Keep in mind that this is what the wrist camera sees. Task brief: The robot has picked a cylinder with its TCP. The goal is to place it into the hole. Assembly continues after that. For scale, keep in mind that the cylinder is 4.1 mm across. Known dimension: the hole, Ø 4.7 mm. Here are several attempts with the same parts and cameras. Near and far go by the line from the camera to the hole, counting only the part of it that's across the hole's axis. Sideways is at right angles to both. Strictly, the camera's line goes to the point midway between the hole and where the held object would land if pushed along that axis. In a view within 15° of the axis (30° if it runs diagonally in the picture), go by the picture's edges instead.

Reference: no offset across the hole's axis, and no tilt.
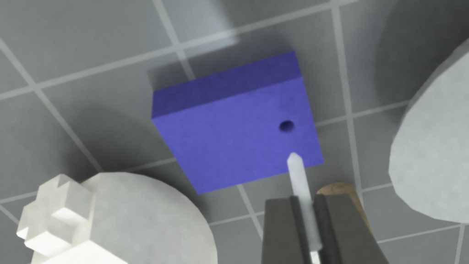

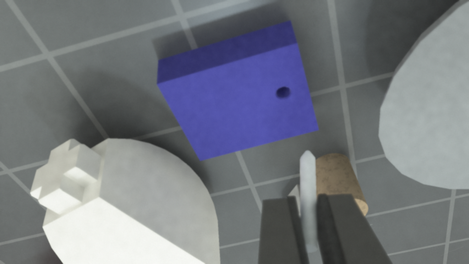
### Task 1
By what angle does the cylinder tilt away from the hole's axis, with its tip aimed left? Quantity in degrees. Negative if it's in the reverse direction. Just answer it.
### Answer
-10

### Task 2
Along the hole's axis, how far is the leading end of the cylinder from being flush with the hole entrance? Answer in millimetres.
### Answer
25.4 mm

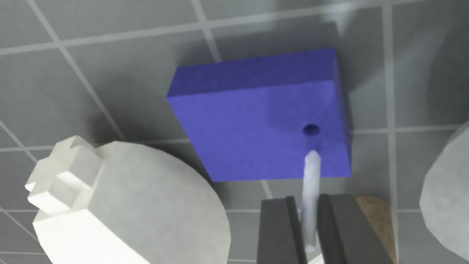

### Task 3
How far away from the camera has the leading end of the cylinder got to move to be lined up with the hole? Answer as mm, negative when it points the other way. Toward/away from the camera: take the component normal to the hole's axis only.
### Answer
-8.5

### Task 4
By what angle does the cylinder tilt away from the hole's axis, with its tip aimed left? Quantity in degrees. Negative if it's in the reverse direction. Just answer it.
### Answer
0

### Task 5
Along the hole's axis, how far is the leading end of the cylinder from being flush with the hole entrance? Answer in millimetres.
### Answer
0.2 mm

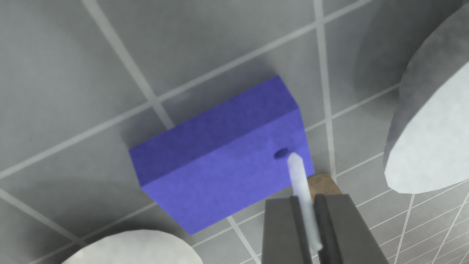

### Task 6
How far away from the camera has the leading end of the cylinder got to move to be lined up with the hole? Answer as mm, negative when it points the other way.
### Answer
-2.6

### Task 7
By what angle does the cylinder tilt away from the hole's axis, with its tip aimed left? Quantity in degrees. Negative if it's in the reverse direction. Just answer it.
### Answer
-14

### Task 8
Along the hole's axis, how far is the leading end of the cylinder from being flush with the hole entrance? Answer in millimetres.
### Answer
0.4 mm

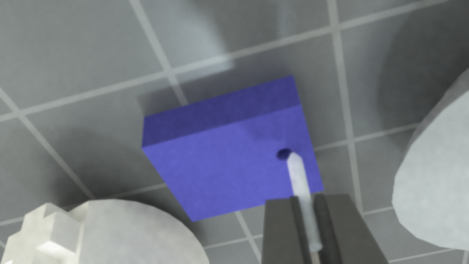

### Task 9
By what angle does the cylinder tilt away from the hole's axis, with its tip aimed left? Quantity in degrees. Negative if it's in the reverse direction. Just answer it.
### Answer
0

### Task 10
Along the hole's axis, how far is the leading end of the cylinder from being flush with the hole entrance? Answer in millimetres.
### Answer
0.3 mm

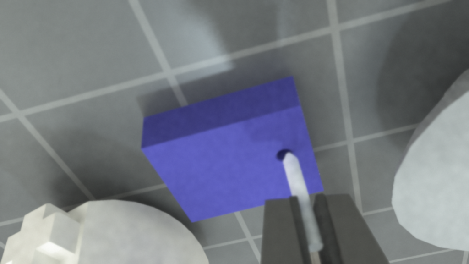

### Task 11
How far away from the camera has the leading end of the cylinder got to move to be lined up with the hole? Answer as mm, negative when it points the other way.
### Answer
0.3

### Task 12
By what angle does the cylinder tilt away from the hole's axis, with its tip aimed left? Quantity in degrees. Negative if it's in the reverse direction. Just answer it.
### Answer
3

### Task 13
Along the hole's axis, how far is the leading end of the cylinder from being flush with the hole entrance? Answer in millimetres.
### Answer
0.2 mm

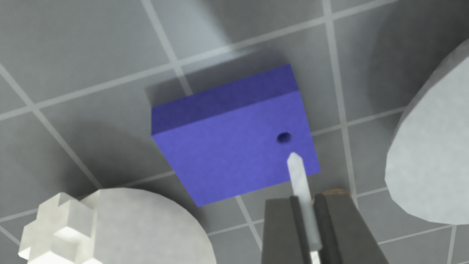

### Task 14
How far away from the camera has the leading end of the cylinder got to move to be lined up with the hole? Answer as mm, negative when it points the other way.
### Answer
4.0

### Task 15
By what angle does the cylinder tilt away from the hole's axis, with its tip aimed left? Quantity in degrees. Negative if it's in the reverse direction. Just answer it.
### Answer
-3

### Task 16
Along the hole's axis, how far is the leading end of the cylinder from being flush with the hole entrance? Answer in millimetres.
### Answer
10.0 mm

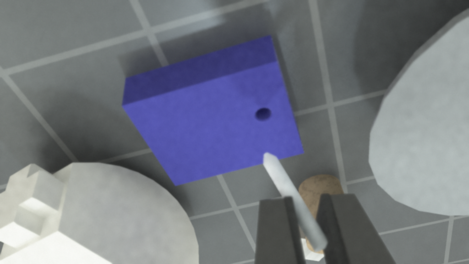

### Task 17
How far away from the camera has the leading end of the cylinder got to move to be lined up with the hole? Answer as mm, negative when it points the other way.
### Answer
-3.3

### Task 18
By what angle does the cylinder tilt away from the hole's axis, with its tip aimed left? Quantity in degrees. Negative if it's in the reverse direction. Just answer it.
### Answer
19

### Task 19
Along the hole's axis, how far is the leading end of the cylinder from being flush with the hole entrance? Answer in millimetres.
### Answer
12.1 mm
